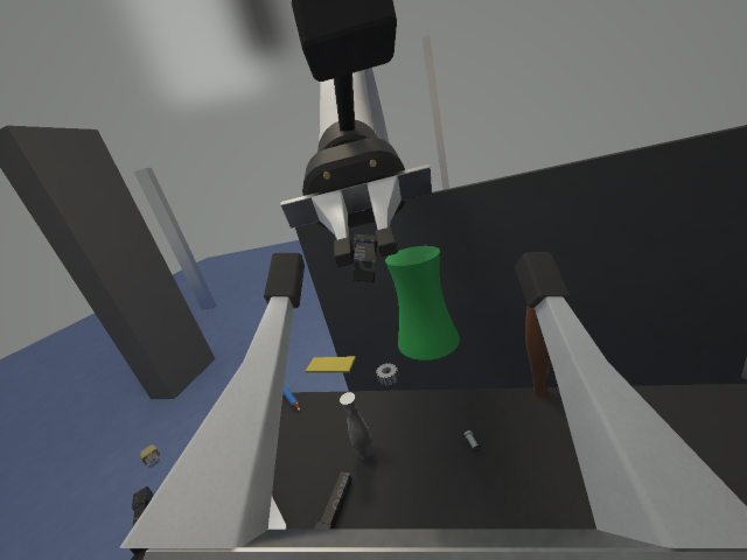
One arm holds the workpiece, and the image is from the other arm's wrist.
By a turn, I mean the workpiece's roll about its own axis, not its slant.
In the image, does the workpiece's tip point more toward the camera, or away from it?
toward

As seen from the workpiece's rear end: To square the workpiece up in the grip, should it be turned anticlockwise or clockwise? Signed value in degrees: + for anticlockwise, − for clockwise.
-18

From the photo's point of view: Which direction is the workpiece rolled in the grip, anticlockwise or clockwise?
clockwise
